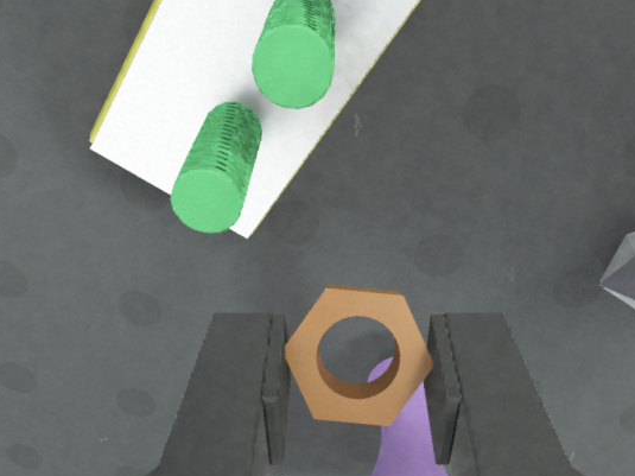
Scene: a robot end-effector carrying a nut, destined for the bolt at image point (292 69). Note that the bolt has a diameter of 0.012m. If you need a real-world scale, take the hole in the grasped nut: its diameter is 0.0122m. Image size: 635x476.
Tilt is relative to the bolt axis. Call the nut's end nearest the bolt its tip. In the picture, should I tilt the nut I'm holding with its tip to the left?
Yes
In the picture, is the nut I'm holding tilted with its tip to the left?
No
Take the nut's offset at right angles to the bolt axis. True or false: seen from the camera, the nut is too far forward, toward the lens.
False
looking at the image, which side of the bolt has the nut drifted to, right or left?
right
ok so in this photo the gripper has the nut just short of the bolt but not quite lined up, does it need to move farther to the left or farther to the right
farther to the left
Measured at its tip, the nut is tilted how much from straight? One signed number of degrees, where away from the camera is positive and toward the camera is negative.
+32°
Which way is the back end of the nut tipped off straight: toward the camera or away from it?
The back end is tipped toward the camera.
